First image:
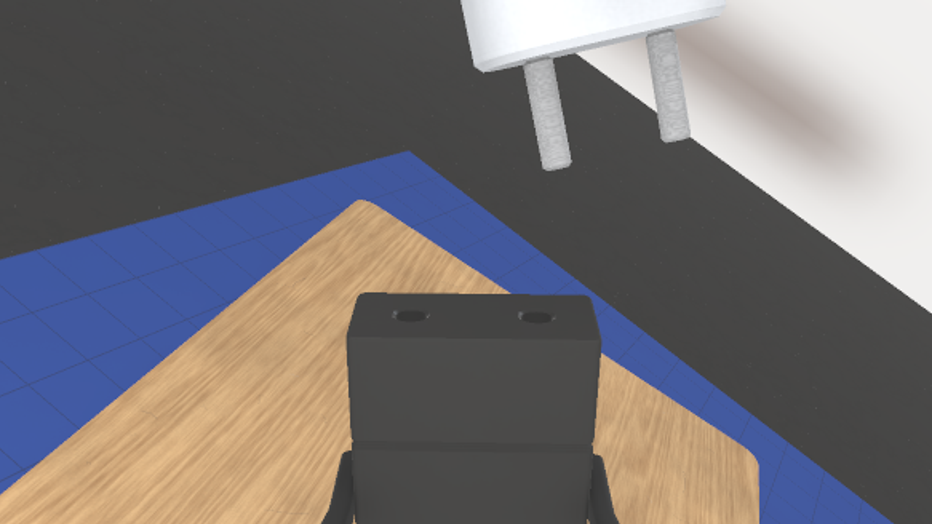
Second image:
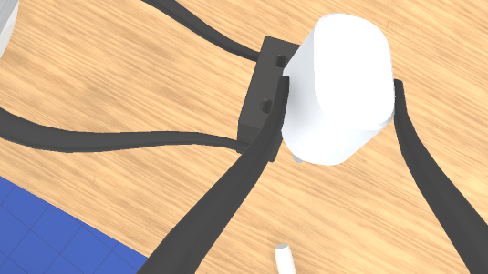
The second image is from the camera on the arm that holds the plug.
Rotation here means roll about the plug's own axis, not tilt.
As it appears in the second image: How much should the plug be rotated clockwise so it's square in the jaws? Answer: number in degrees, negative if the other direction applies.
4
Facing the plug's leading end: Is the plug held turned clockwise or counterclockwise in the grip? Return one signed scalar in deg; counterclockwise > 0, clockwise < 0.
-4
